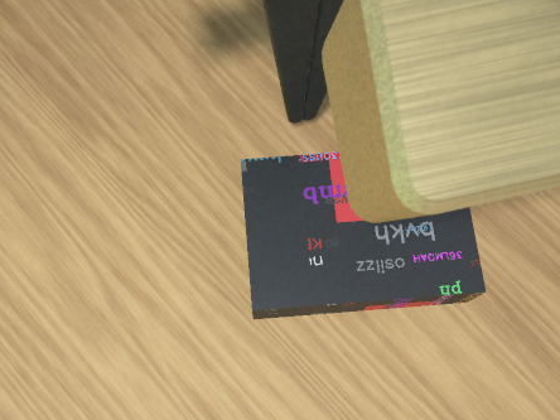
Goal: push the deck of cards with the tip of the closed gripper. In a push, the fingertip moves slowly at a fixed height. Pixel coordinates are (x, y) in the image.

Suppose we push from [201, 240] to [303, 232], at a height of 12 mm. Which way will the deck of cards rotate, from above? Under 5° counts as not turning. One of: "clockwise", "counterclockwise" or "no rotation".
no rotation
